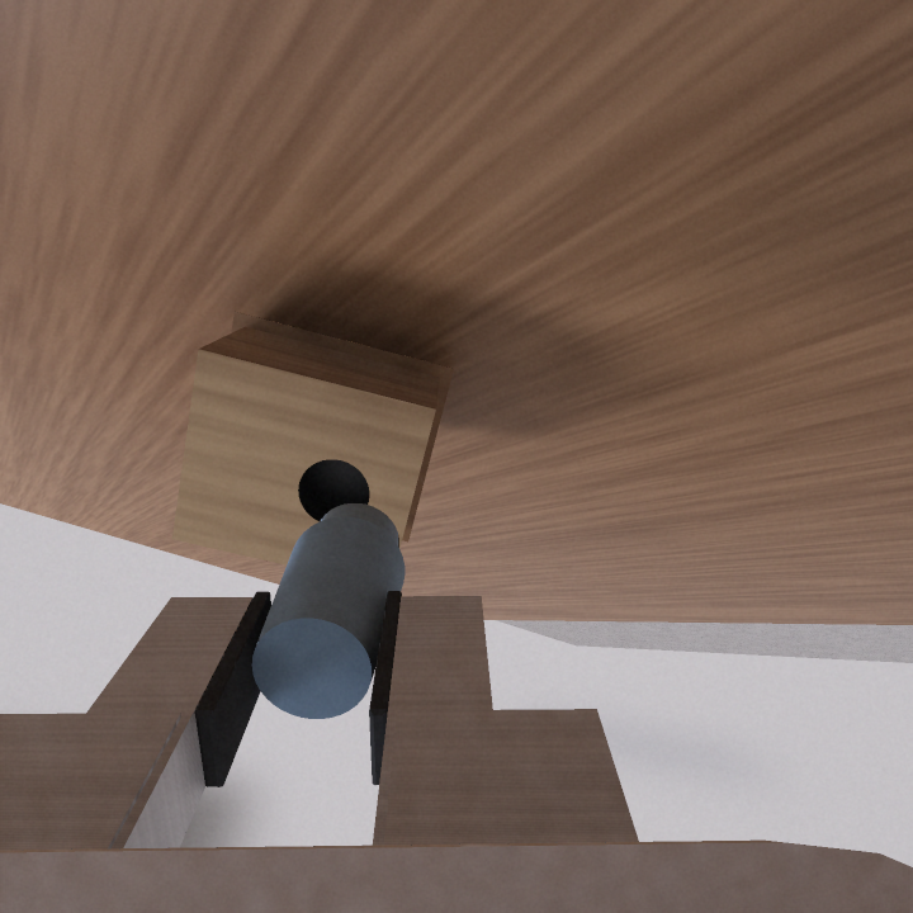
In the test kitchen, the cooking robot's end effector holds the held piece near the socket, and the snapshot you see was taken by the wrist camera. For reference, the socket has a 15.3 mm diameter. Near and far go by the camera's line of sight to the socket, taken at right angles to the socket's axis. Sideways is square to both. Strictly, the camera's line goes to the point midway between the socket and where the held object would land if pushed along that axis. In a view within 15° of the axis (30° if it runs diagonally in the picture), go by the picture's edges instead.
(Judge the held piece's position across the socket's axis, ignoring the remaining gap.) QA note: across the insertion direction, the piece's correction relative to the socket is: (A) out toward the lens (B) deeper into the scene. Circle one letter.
B

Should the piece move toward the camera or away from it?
away

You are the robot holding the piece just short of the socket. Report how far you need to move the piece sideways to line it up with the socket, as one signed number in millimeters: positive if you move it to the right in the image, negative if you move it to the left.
-8 mm
